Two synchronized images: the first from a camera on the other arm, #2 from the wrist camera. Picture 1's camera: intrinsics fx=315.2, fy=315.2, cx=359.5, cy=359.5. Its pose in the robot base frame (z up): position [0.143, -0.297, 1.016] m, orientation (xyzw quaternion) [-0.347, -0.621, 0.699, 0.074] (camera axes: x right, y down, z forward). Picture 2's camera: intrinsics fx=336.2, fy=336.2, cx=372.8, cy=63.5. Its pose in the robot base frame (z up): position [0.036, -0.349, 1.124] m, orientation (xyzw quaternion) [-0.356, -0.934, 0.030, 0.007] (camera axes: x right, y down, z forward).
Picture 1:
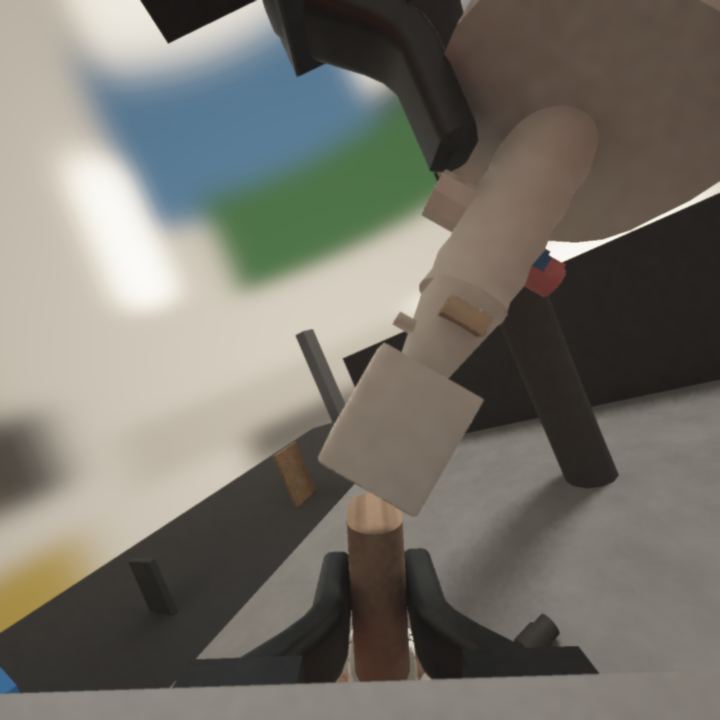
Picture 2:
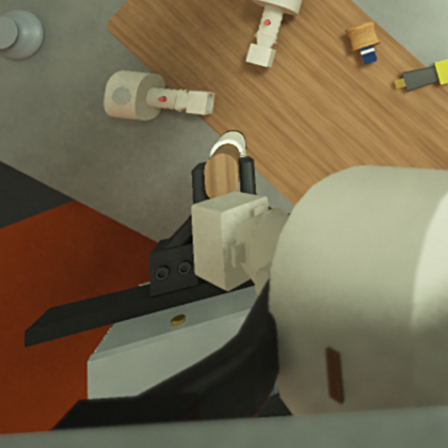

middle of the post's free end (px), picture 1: (374, 510)
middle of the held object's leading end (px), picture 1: (366, 464)
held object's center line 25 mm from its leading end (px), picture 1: (433, 346)
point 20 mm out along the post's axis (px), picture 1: (369, 425)
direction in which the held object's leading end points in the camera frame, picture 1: [-0.50, 0.87, 0.00]
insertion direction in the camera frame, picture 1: [0.05, 1.00, 0.02]
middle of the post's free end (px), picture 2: (221, 177)
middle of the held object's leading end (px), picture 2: (216, 230)
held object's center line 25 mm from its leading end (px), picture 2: (256, 243)
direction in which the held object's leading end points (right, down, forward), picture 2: [-0.79, 0.13, 0.60]
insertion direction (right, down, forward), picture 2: [-0.34, 0.09, 0.94]
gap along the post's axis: 16 mm
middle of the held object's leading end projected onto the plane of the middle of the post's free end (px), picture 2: (220, 215)
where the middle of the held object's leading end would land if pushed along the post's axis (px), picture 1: (370, 552)

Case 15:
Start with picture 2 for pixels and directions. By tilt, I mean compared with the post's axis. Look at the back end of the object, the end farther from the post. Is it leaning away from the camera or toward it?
Toward it

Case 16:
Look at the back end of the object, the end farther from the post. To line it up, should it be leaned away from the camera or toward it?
Away

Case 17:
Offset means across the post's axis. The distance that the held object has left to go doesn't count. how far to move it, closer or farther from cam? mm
closer, 15 mm

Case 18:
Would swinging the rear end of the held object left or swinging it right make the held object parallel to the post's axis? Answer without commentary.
left

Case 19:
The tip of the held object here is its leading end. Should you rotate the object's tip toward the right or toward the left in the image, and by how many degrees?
Toward the right, 30.0°

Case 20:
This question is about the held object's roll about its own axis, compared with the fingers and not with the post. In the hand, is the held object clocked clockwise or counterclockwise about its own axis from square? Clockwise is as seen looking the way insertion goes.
counterclockwise

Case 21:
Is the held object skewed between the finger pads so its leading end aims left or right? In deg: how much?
54.0° left

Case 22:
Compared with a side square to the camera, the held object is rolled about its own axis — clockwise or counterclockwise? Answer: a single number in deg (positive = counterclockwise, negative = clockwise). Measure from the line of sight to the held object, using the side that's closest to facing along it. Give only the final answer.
35.0

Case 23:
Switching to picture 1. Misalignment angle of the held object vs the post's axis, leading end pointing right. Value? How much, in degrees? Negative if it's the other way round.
-32.9

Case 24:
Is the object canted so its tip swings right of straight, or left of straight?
Left
